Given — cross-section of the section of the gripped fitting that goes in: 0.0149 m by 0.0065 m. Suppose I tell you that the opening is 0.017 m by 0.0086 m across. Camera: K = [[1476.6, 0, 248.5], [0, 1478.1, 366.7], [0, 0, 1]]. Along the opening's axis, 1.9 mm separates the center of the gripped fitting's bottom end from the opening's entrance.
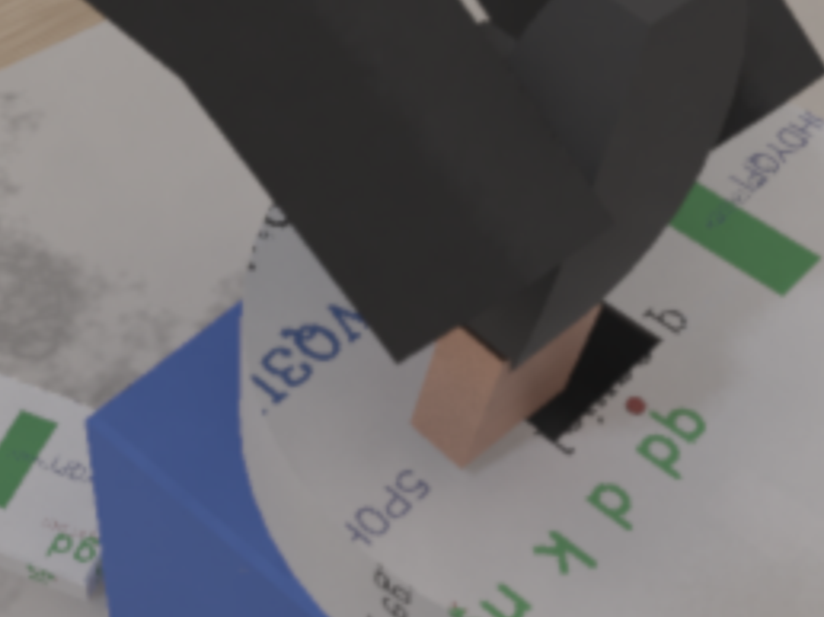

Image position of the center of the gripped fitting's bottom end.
[486, 409]
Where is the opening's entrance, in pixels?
[572, 363]
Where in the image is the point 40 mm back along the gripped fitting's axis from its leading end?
[612, 90]
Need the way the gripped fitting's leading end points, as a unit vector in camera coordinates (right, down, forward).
[-0.10, 0.61, 0.79]
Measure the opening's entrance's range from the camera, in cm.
14.9 cm
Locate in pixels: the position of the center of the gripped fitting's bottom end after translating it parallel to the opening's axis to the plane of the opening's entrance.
[483, 421]
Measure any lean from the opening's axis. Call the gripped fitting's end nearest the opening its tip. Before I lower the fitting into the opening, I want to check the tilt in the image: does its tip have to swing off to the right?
Yes
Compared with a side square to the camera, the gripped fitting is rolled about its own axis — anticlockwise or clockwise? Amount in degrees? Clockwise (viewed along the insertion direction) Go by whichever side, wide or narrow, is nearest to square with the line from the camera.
clockwise, 24 degrees
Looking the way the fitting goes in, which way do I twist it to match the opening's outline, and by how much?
Counterclockwise, 2°
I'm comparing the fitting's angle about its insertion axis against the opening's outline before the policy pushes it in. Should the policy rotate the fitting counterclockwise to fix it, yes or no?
Yes.
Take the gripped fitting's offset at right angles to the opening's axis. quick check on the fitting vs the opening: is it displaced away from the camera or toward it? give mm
toward the camera, 10 mm
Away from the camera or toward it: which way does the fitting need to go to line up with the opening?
away
